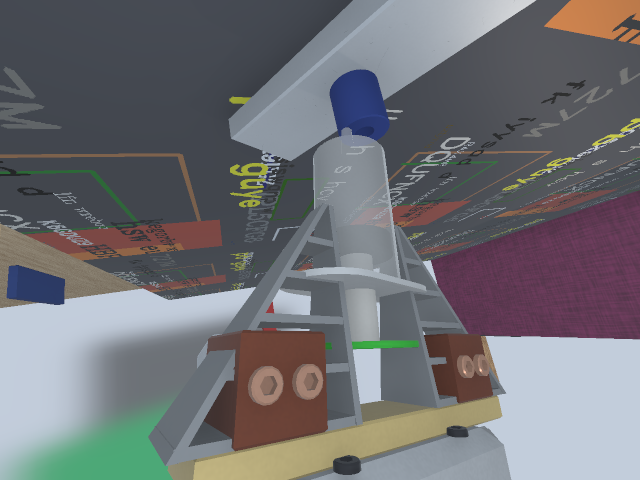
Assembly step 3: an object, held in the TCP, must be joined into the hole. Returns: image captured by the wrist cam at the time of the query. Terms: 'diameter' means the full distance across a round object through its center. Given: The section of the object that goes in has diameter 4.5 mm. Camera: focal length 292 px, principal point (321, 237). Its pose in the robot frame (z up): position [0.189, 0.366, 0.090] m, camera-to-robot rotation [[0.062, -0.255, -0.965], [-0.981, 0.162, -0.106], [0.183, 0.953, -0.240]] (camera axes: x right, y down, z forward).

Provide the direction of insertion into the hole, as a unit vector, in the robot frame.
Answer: [0.00, 0.00, -1.00]
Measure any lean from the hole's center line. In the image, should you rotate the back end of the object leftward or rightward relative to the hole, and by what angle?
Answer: Rightward, 7°
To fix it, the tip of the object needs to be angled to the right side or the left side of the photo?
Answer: It needs to be angled to the left side.
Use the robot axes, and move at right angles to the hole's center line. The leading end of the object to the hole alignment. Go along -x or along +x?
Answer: -x
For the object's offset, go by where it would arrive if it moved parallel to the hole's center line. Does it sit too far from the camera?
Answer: No.
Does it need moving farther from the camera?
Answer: Yes.
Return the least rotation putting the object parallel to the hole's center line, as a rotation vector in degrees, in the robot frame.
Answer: [9, -7, 0]
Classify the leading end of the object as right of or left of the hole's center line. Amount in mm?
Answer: left, 6.1 mm
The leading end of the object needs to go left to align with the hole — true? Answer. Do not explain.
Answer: no
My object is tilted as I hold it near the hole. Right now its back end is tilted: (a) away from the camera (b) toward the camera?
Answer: b
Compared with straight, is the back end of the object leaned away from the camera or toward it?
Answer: Toward the camera
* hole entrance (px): (364, 132)
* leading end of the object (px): (346, 131)
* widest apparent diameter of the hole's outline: 20 px
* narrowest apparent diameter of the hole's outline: 11 px
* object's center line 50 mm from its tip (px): (356, 268)
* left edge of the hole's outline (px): (354, 135)
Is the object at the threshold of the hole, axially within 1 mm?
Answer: yes
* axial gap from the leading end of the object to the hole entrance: 0.5 mm
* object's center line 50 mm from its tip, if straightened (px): (379, 270)
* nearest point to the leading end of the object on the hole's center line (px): (364, 133)
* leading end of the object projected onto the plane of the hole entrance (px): (346, 129)
